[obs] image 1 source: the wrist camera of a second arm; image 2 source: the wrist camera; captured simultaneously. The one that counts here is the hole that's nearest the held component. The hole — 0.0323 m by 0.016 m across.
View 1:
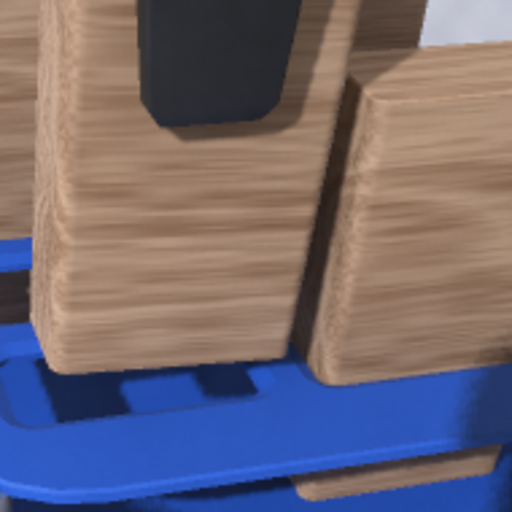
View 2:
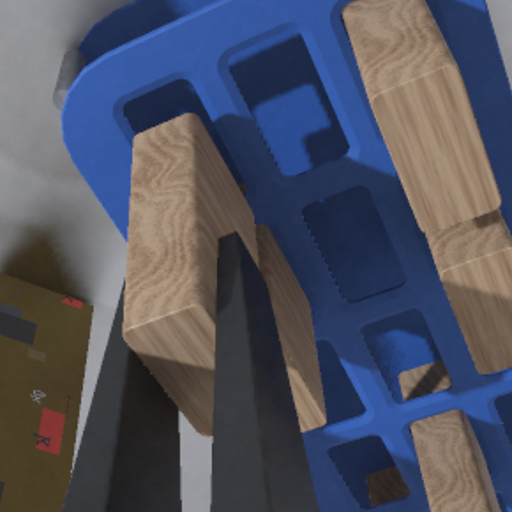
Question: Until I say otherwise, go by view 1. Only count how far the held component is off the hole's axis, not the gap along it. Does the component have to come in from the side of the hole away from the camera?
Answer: Yes

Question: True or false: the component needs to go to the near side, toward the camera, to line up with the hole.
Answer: True

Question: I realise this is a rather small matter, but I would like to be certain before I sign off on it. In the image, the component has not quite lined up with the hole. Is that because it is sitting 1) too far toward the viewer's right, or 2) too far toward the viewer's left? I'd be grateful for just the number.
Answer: 1

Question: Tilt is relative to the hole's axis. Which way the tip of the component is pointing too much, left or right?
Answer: It points too much to the left.

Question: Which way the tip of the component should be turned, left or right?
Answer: It should be turned to the right.
